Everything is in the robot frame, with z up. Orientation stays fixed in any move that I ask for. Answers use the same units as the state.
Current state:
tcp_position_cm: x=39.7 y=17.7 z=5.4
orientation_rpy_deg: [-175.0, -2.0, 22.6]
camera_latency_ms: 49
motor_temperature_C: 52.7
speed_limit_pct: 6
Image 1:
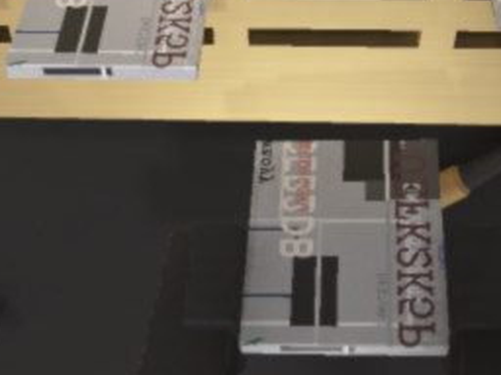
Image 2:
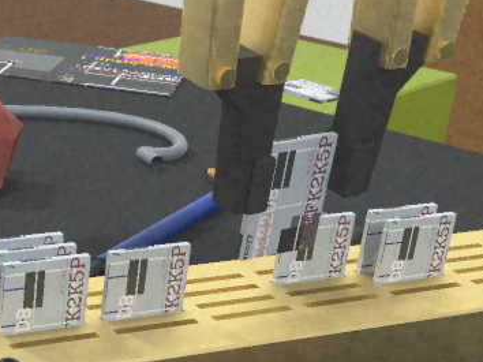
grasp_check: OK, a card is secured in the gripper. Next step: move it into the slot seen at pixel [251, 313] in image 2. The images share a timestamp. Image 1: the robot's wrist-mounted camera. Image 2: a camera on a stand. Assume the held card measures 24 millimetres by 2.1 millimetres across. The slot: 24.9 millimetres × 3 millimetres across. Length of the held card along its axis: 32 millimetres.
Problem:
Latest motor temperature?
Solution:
52.7 C
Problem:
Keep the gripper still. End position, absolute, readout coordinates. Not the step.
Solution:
x=39.7 y=17.7 z=5.4
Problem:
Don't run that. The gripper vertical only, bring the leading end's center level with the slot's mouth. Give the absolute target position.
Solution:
x=39.7 y=17.7 z=3.5
